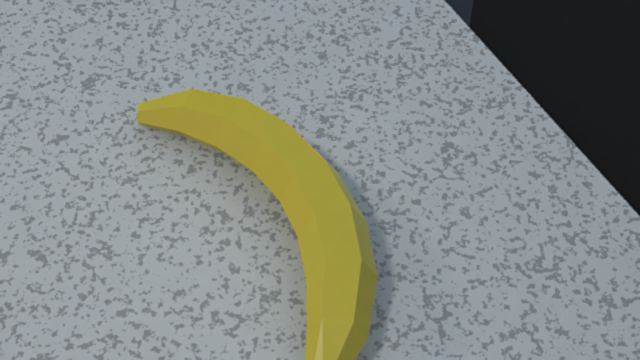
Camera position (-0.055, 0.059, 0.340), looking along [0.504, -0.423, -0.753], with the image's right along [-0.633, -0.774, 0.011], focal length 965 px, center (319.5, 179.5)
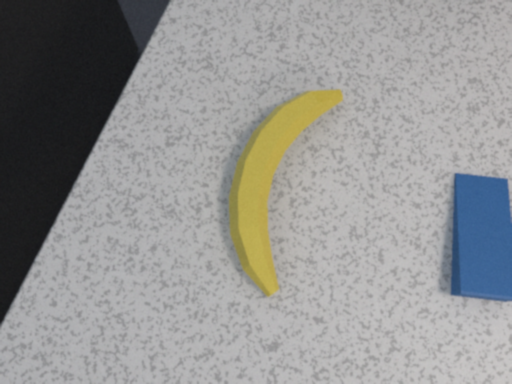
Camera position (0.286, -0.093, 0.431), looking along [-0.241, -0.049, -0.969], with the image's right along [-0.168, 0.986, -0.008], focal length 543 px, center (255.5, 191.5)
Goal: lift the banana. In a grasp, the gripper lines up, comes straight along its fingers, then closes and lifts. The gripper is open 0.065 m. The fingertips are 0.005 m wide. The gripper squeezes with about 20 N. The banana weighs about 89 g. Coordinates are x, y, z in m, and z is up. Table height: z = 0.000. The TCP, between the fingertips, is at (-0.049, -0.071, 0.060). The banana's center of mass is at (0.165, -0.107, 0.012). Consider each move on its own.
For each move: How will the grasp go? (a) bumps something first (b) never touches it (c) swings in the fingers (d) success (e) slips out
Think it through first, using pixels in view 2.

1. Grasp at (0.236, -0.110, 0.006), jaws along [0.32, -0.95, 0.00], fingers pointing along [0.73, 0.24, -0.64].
Open fingertips: (208, 267) and (291, 254)
Their height above the table: 0.006 m
Way in: clear.
The fingers overlap it by 0.034 m from their tips.
Width at the pads: 0.027 m
Once gripped, the pads press on it about 10° from head-on.
Weight: about 89 g
Center of mass: (268, 173)
The pads can hold that.
Answer: d

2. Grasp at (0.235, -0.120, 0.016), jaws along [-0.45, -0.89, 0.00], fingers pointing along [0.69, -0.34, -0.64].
Open fingertips: (203, 230) and (271, 280)
Their height above the table: 0.016 m
Way in: clear.
The fingers overlap it by 0.018 m from their tips.
They meet a corner or a slope.
That's too steep for friction to hold.
Answer: e

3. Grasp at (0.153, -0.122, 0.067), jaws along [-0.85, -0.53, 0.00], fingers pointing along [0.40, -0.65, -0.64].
Open fingertips: (235, 93) and (269, 173)
Their height above the table: 0.067 m
Way in: clear.
Between the pads: nothing. They close 0.051 m to the side of it.
Answer: b

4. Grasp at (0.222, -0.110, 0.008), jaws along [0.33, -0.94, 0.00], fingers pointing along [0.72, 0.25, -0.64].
Open fingertips: (211, 249) and (293, 235)
Their height above the table: 0.008 m
Way in: clear.
The fingers overlap it by 0.031 m from their tips.
Width at the pads: 0.029 m
Once gripped, the pads press on it head-on.
Weight: about 89 g
Center of mass: (268, 173)
The pads can hold that.
Answer: d

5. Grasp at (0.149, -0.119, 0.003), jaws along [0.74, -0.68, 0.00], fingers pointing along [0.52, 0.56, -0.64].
Open fingertips: (225, 179) and (287, 133)
Their height above the table: 0.003 m
Way in: a finger hits the banana at (280, 106).
Answer: a

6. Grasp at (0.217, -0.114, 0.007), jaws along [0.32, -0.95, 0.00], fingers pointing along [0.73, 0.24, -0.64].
Open fingertips: (208, 241) and (289, 229)
Their height above the table: 0.007 m
Way in: clear.
The fingers overlap it by 0.034 m from their tips.
Width at the pads: 0.030 m
Once gripped, the pads press on it about 15° from head-on.
Weight: about 89 g
Center of mass: (268, 173)
The pads can hold that.
Answer: d
